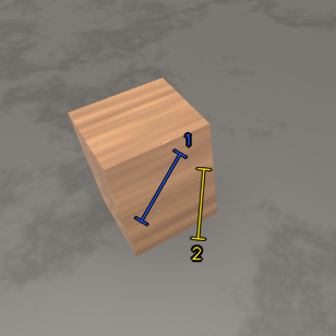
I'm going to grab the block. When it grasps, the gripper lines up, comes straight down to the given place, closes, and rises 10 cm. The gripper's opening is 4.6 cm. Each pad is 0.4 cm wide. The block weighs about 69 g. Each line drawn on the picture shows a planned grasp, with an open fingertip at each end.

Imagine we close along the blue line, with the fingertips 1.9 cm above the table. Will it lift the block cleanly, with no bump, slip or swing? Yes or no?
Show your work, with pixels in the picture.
Open fingertips: (141, 221) and (180, 153)
Way in: a finger hits the block at (170, 85).
Answer: No
